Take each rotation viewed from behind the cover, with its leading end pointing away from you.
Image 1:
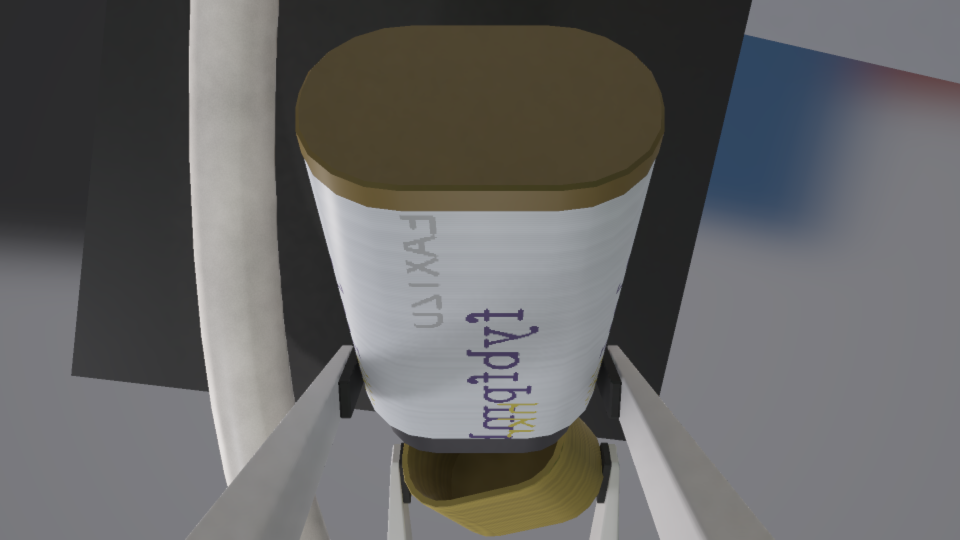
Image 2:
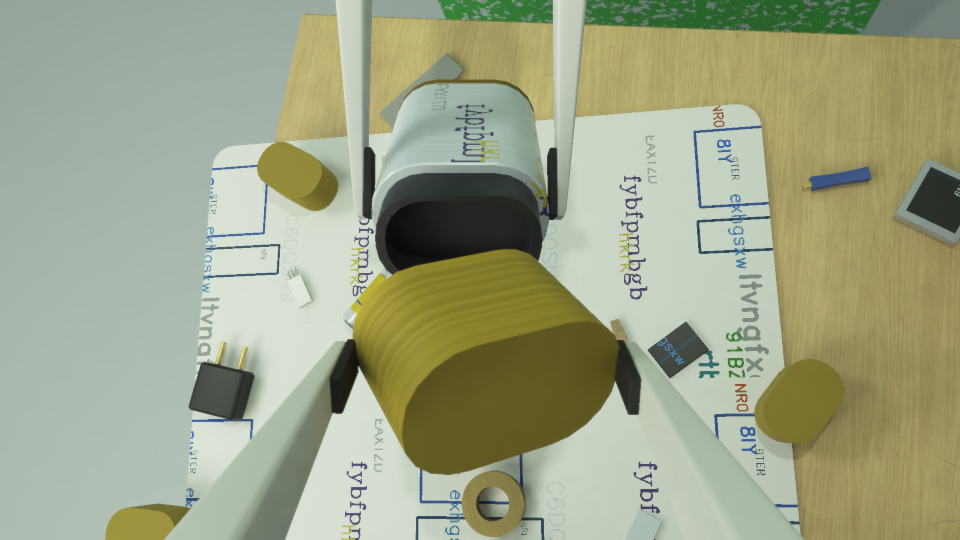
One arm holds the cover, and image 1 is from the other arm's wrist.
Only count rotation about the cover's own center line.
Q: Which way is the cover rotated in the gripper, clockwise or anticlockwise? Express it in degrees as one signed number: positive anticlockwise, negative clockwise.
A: -4

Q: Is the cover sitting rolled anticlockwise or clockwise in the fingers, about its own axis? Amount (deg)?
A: clockwise, 4°

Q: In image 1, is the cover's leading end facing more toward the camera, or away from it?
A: toward
